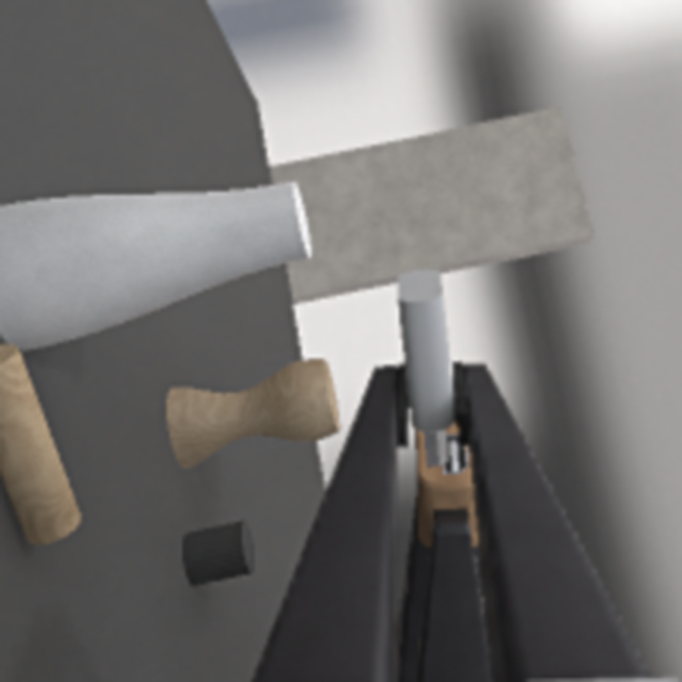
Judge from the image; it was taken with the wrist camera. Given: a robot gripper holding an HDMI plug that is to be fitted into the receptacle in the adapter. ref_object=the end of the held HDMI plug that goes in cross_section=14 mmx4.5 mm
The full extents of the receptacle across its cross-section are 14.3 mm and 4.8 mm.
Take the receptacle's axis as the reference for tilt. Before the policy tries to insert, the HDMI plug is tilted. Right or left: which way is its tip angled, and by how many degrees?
Right, 4 degrees

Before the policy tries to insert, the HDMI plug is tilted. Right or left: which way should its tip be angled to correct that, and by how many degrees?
Left, 4 degrees

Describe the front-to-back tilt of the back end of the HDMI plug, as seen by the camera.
Leaning away from the camera

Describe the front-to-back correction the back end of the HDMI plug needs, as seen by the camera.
Leaning toward the camera

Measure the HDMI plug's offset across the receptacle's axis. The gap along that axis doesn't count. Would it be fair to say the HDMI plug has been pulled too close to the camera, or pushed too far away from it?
pulled

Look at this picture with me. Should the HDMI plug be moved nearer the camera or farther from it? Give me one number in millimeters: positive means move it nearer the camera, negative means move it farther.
-17 mm

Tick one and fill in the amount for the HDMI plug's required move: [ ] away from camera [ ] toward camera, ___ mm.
Away from camera, 17 mm

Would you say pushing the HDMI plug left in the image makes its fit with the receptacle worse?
Yes

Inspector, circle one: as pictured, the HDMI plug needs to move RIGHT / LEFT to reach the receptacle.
Right

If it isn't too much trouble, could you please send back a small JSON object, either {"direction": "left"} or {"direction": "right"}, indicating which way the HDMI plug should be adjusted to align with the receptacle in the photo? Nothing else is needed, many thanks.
{"direction": "right"}
